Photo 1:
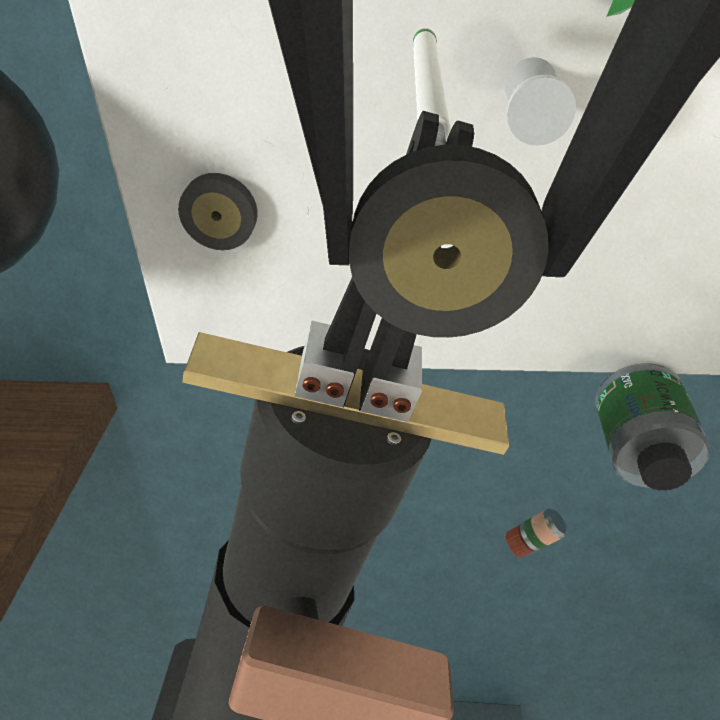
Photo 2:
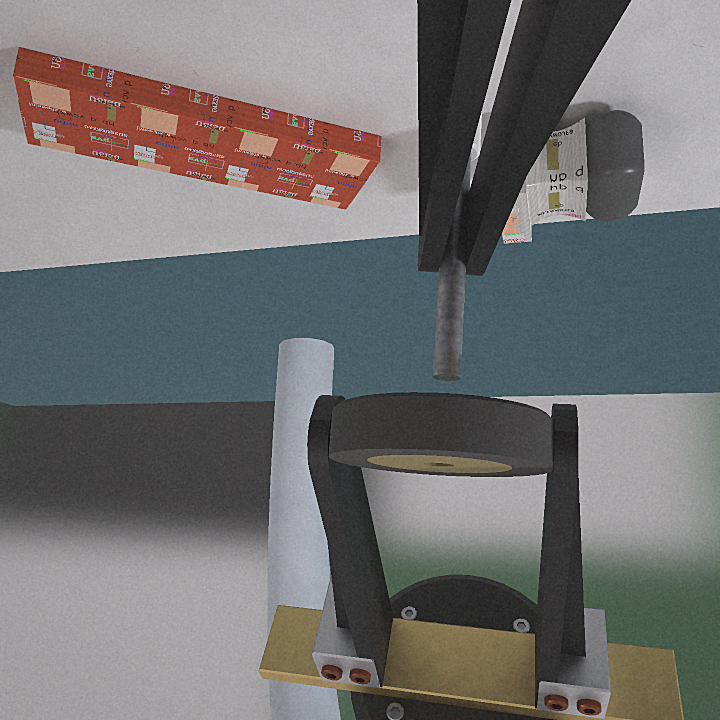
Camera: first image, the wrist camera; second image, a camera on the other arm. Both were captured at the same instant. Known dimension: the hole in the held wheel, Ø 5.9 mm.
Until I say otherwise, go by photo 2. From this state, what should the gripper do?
Shift the held wheel 1 mm to the right and 3 mm further from the camera. Then slide it straight on.
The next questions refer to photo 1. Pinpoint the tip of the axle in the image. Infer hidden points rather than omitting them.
(443, 207)
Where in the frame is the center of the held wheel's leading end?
(445, 236)
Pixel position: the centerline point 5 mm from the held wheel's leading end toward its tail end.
(446, 246)
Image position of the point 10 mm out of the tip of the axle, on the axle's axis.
(445, 228)
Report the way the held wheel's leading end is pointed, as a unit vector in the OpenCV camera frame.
[0.06, -0.61, 0.79]
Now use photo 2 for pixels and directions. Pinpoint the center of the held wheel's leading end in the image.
(440, 414)
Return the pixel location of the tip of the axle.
(446, 377)
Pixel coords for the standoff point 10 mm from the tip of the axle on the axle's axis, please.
(443, 427)
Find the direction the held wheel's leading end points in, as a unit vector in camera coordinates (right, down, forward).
[0.07, -0.97, 0.24]
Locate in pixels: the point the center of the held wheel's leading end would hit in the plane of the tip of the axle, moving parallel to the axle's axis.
(443, 373)
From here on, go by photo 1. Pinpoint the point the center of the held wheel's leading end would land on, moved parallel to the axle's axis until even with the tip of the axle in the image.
(443, 219)
